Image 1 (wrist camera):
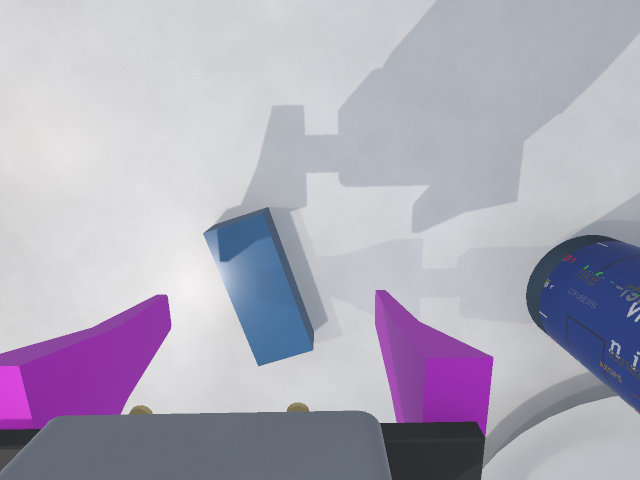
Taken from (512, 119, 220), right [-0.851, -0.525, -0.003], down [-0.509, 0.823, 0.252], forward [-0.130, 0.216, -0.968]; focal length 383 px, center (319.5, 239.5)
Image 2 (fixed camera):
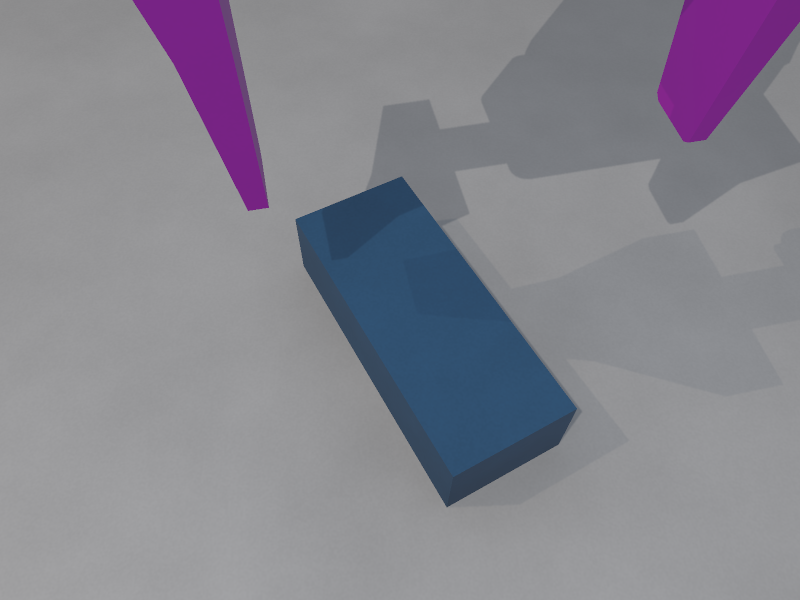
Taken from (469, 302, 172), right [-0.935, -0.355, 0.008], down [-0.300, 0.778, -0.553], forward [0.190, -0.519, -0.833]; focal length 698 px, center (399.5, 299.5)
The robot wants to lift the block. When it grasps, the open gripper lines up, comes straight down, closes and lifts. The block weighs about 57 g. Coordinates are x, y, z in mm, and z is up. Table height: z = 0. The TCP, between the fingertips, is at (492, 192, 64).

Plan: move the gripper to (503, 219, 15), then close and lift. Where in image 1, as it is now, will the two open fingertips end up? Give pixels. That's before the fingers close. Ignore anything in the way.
(164, 301) and (321, 298)

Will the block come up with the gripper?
Yes

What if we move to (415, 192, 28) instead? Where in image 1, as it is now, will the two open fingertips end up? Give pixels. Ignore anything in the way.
(318, 349) and (480, 346)

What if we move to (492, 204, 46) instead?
(173, 314) and (356, 310)
